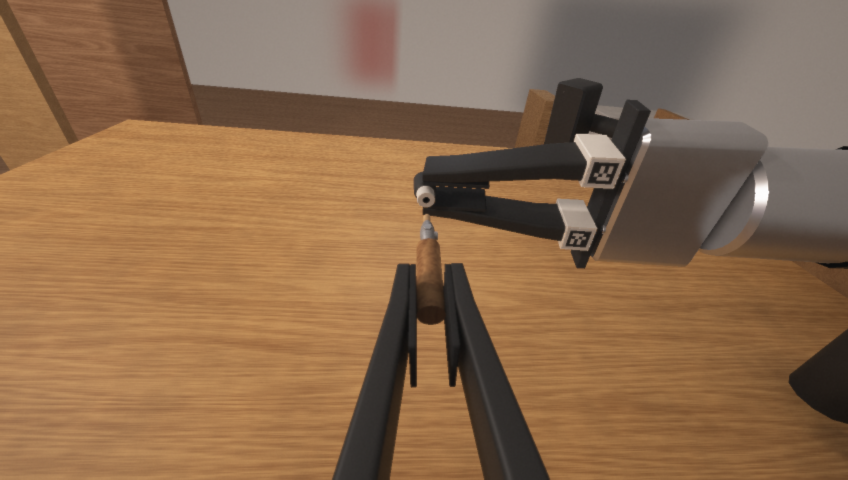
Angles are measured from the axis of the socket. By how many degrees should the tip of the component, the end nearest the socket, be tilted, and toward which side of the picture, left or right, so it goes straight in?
2° to the left

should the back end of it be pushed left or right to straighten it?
right

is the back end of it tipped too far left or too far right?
left

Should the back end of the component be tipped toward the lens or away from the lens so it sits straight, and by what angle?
Away from the lens, 2°

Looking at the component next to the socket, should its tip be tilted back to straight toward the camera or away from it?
Its tip should be tilted back toward the camera.
